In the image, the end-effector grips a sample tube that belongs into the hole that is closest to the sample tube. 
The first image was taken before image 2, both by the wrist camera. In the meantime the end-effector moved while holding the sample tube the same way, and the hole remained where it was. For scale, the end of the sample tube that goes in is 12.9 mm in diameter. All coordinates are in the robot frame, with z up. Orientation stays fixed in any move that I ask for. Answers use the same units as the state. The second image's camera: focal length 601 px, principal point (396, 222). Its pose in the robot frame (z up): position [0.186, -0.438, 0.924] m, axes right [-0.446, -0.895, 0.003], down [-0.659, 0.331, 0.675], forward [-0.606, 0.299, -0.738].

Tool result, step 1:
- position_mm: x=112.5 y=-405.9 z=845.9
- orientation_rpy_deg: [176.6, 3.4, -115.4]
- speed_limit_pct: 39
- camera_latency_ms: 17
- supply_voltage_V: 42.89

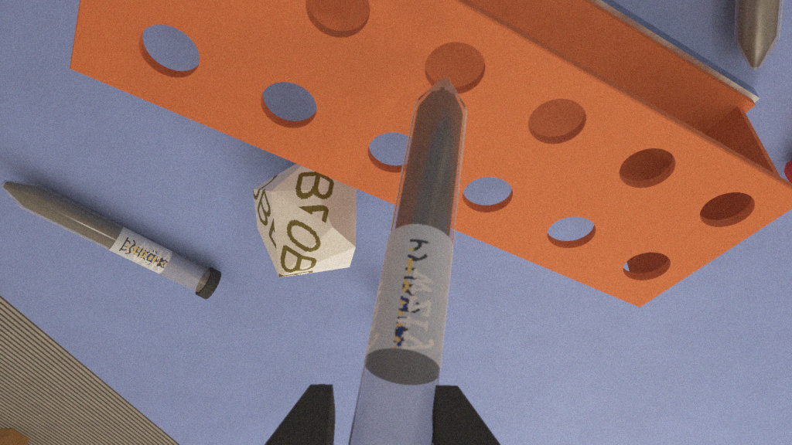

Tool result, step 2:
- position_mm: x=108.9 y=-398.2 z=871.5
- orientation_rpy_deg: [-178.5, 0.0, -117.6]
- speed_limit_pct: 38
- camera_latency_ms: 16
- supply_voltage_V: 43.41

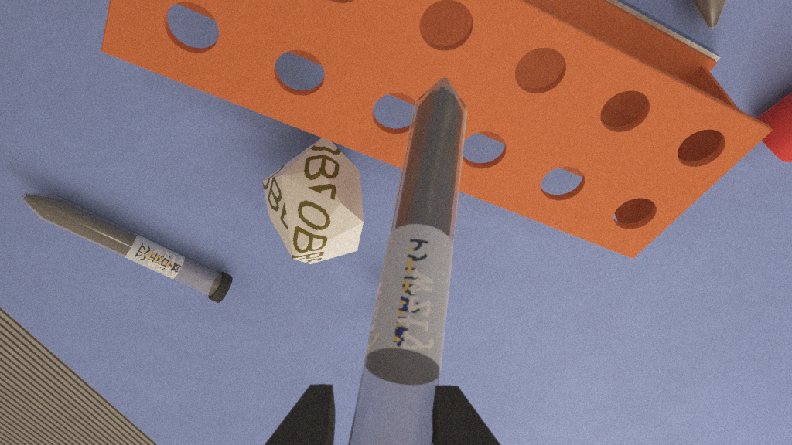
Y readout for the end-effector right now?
-398.2
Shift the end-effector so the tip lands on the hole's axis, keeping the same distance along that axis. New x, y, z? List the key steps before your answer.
Now at x=108.9 y=-398.2 z=871.5
Move by x=-1.6 y=-2.2 z=0.0
x: 108.9 - 1.6 = 107.3
y: -398.2 - 2.2 = -400.4
z: 871.5 + 0.0 = 871.5
Answer: x=107.3 y=-400.4 z=871.5
